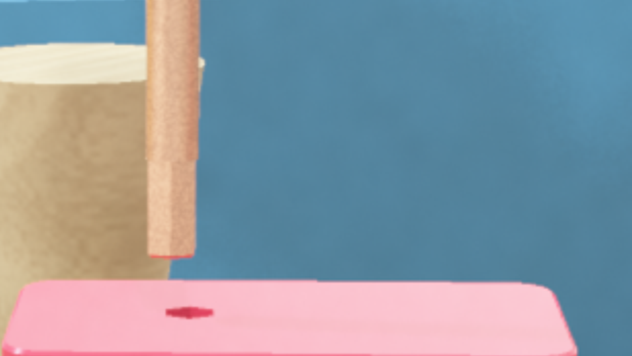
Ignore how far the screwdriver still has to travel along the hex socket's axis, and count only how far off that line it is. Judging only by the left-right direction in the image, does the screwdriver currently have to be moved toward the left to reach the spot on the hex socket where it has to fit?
No

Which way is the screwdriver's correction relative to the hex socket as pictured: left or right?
Right

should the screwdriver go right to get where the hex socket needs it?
yes

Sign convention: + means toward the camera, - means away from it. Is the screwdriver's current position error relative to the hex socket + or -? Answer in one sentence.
The error is +.

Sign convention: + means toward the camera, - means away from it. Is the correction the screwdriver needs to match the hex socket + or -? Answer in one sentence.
The correction is -.

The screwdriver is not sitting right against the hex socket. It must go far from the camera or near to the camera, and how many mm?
Far from the camera, by 2.2 mm.

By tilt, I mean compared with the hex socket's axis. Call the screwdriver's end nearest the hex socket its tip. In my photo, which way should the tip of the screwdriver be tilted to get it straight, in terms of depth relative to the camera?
Away from the camera

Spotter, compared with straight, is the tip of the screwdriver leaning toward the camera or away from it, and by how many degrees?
Toward the camera, 6°

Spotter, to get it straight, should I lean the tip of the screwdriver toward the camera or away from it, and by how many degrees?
Away from the camera, 6°
